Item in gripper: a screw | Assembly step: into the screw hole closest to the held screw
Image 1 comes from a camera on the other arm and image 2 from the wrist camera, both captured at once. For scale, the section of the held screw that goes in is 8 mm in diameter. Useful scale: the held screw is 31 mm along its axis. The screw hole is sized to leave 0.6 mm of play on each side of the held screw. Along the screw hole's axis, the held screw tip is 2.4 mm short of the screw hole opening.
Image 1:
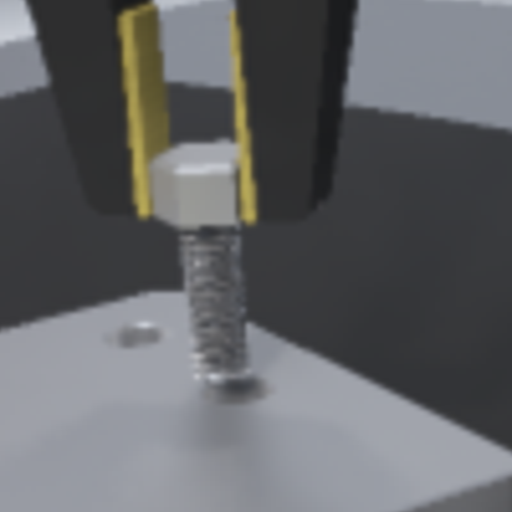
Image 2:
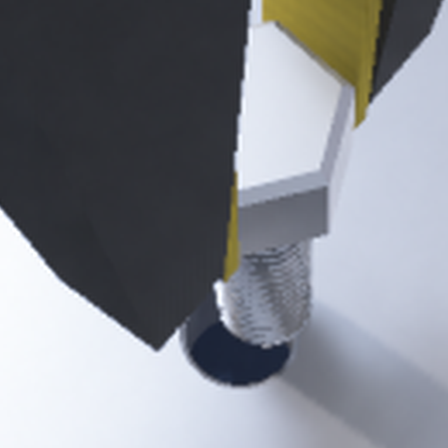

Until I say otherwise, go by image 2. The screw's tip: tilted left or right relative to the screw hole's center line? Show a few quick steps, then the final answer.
Tip at [265, 303]
30 mm back along its center line: [250, 112]
If it were straight, that would be at [268, 115]
The difference has a component of 17.9 px left
At about 15.32 px/mm, that's 17.9 / 15.32 = 1.2 mm
Its upper end leans asin(1.2 / 30) = 2° that way, so its tip points right
So: Right
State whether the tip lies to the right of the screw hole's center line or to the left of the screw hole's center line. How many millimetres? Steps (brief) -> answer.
Tip at [265, 303], screw hole at [239, 332]
Gap along the axis ≈ 2.4 mm
Pushed straight in, it lands at [265, 315]
Its miss has a component of 26.0 px right
Scale that way ≈ 11.88 px/mm
Offset = 26.0 / 11.88 = 2.2 mm
So: 2.2 mm right
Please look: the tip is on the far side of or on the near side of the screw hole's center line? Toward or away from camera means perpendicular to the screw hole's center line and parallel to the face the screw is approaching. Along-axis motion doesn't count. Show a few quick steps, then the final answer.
Image 2: tip at [265, 303], screw hole at [239, 332]
Image 1: tip at [220, 370], screw hole at [237, 390]
Let g be the gap along the axis, d the offset away from image 2's camera, and s the offset to the right in image 2
s ≈ 2.2 mm
In image 2 it looks 2.3 mm out along the axis: 0.39 g + 0.92 d - 0.02 s = 2.3
In image 1 it looks 2.8 mm out along the axis: 0.93 g - 0.09 d + 0.35 s = 2.8
Solving: g = 2.3 mm, d = 1.6 mm
So: Far side
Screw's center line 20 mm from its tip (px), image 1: [210, 231]
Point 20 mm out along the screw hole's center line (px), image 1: [226, 248]
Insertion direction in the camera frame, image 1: [0.06, 0.85, 0.52]
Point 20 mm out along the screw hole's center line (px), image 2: [236, 223]
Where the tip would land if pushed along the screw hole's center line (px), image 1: [221, 386]
